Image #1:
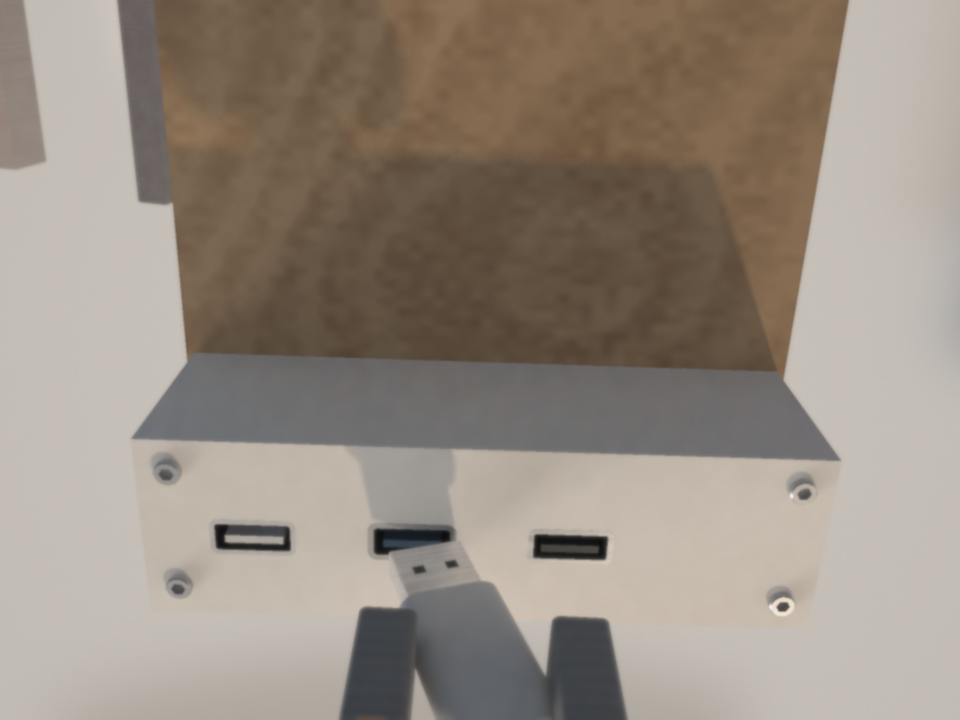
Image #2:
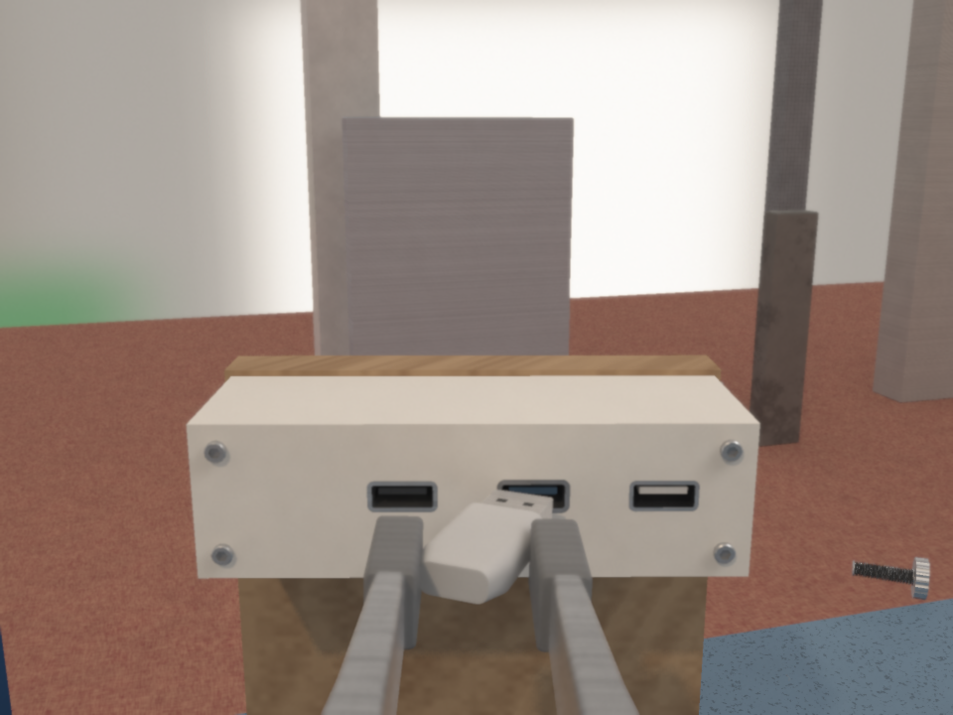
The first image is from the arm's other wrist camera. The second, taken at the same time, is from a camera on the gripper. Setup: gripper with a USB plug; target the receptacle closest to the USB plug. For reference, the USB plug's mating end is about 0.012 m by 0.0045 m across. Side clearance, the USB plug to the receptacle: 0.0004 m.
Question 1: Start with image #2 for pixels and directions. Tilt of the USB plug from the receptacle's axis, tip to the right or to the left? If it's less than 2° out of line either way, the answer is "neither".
Right
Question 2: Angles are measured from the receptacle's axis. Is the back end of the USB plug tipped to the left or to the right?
left
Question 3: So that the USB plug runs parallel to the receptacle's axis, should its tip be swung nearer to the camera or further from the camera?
Nearer
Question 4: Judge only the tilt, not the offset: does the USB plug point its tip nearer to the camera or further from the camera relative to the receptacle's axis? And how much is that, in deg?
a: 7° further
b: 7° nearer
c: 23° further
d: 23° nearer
a
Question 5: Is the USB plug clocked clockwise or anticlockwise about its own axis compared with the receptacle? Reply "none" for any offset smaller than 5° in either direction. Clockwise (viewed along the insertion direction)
none
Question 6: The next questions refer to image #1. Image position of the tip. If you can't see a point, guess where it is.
x=424, y=556
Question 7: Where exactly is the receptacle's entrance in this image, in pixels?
x=412, y=542
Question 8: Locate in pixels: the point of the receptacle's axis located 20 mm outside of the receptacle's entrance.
x=402, y=620
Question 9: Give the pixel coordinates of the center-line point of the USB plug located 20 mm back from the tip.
x=464, y=640
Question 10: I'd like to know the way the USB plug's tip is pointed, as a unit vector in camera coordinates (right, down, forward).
[-0.34, -0.42, 0.84]
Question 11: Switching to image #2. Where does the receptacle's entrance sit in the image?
x=533, y=496
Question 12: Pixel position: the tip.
x=523, y=504
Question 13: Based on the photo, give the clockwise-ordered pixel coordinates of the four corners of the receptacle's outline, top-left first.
x=501, y=484, x=565, y=484, x=564, y=508, x=501, y=508
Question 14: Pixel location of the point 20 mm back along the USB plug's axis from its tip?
x=490, y=540
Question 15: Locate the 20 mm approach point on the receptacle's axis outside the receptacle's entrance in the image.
x=540, y=539
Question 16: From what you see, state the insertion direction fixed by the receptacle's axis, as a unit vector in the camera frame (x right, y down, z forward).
[-0.01, -0.24, 0.97]
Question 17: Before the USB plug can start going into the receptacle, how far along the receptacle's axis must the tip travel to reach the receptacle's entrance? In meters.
0.0039 m
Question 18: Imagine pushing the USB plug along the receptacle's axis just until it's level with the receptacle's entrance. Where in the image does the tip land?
x=522, y=496
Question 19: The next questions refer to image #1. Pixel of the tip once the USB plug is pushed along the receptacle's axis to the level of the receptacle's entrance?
x=425, y=542
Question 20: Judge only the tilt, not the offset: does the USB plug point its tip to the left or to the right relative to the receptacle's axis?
Left
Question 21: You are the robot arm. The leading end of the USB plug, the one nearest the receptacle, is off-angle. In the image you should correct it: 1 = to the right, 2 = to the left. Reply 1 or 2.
1
